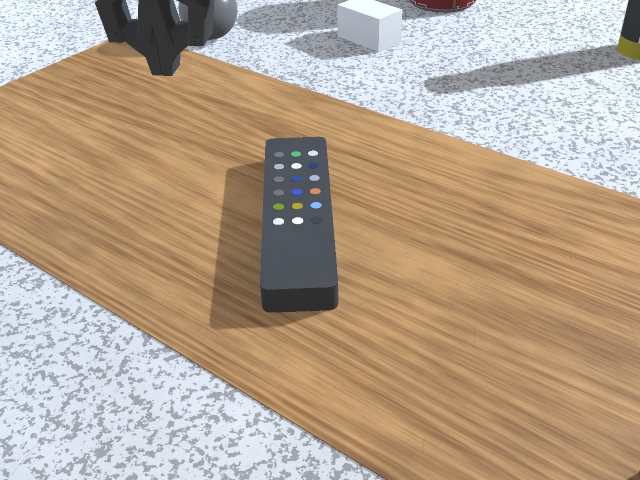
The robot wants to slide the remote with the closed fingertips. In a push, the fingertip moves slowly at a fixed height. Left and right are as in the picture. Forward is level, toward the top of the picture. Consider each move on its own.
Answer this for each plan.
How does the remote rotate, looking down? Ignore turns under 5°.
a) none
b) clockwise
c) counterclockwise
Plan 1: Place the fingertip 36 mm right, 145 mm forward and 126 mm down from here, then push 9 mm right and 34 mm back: a
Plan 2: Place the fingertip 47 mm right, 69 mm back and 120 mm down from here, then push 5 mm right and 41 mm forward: a
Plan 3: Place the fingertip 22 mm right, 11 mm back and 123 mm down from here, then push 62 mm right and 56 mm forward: c
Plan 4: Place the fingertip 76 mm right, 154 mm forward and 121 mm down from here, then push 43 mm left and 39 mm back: c
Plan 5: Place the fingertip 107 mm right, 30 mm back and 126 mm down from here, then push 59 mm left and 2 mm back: b
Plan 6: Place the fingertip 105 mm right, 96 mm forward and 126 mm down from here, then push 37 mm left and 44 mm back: c
